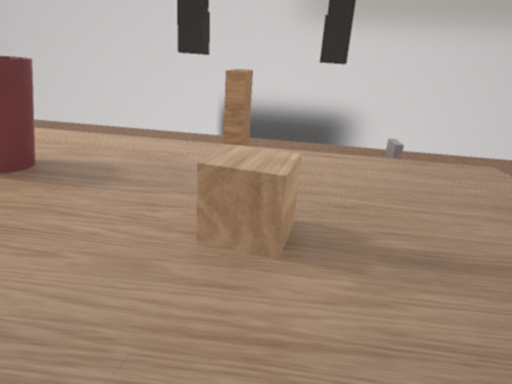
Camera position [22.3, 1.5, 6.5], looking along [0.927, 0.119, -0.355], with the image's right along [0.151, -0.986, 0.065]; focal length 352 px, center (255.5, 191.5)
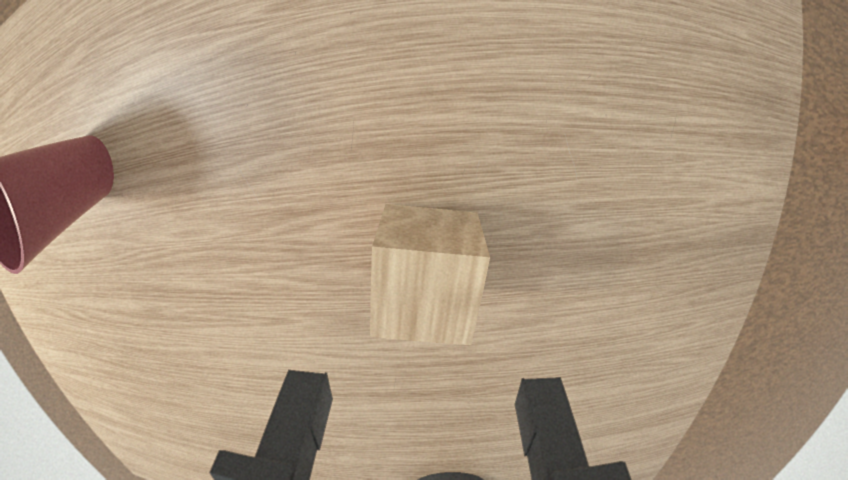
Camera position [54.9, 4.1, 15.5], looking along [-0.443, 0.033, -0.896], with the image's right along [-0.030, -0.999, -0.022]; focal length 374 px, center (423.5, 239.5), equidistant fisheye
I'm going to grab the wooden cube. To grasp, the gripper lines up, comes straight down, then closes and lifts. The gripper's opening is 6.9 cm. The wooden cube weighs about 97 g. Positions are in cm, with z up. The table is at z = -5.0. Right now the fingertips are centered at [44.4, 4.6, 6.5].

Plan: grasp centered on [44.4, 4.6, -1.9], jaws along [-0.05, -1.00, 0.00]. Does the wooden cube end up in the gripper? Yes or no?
Yes
